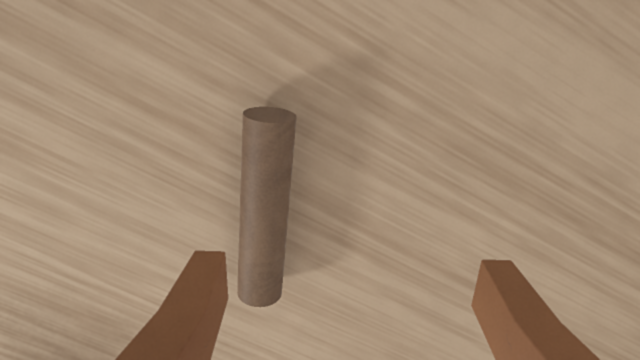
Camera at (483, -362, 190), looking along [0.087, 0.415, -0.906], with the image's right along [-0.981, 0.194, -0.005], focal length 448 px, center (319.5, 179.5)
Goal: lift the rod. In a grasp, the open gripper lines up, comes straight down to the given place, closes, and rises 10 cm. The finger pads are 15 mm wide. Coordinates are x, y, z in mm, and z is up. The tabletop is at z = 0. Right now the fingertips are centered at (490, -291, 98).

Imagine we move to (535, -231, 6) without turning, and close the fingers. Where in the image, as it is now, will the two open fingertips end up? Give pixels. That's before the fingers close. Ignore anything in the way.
(207, 272) and (333, 276)

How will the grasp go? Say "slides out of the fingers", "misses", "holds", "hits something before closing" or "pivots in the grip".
holds
